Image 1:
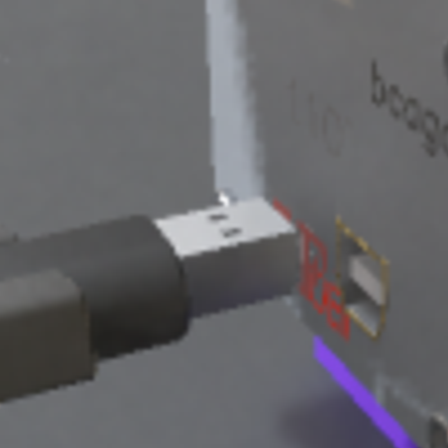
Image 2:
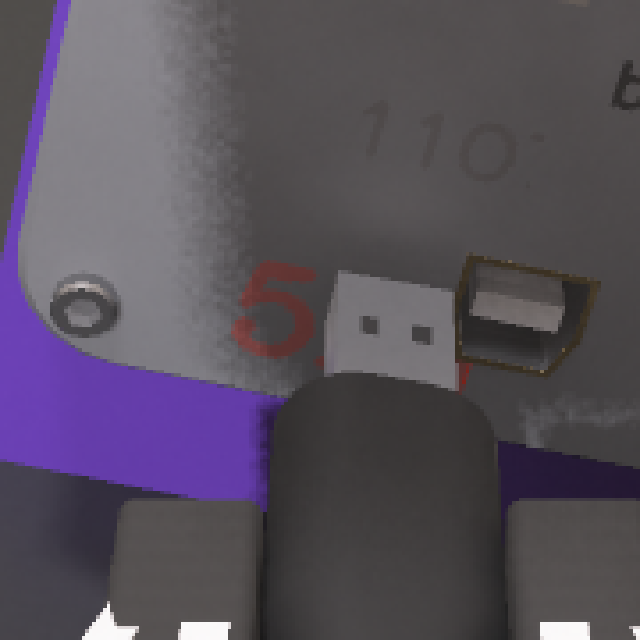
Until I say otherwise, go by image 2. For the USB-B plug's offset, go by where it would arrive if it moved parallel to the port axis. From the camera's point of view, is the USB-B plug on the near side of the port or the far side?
The near side.

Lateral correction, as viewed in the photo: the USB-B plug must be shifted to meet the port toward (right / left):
Right

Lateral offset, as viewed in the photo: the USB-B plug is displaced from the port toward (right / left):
Left

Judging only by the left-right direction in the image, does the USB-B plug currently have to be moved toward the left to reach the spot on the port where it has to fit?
No
